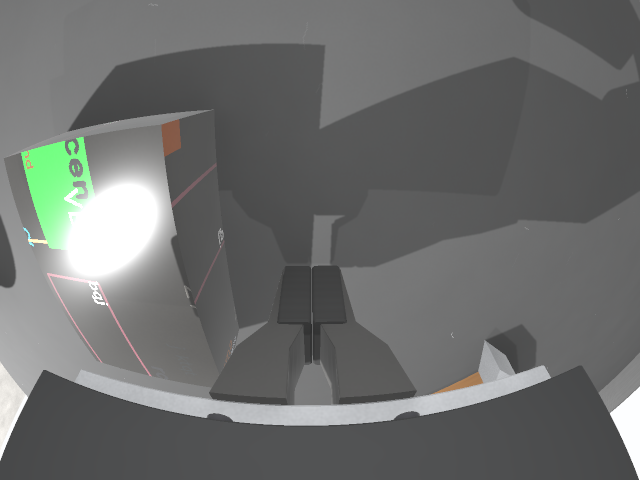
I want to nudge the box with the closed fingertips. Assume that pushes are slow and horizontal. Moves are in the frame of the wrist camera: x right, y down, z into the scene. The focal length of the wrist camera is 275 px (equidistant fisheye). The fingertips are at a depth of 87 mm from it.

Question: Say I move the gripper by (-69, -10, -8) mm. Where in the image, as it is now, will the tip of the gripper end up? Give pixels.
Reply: (117, 257)

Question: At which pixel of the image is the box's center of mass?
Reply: (128, 263)

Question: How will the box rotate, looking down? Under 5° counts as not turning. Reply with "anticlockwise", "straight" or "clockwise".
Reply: straight
